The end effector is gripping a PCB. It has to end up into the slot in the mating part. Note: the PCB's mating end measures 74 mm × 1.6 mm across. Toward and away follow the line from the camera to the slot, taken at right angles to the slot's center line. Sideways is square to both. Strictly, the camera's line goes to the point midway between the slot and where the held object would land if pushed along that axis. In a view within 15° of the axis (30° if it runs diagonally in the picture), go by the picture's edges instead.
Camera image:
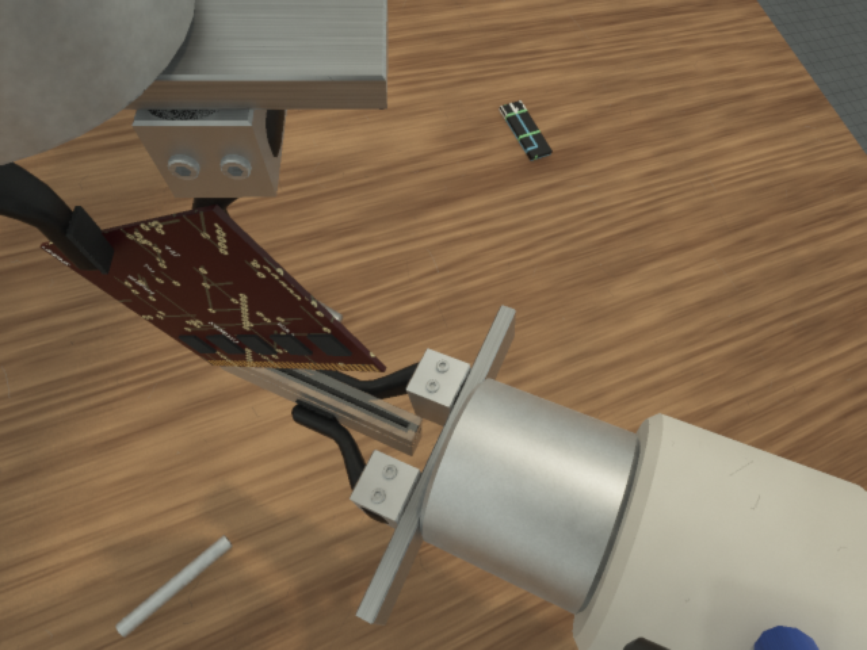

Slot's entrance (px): (309, 380)
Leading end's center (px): (289, 366)
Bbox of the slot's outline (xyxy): [217, 337, 406, 426]
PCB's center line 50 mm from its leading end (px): (155, 261)
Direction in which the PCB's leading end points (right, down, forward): [0.47, 0.56, 0.69]
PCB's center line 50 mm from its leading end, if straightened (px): (243, 282)
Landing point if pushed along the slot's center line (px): (303, 391)
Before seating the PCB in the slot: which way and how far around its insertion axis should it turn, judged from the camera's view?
clockwise 7.6°
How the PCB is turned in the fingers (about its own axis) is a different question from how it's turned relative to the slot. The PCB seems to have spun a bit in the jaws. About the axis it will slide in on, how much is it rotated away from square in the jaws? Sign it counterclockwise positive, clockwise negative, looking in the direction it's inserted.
-21.9°
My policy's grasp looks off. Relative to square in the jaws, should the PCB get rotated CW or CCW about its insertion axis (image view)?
CCW
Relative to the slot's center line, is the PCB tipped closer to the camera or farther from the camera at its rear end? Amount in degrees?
Farther, 26.4 deg
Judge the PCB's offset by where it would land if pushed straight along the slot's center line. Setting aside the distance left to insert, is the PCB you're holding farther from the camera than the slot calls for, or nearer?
Nearer
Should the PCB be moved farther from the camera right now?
Yes
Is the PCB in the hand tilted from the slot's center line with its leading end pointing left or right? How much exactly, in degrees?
Right, 18.9 deg
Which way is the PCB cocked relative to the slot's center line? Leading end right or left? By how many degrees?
Right, 18.9 deg
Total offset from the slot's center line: 4.1 mm
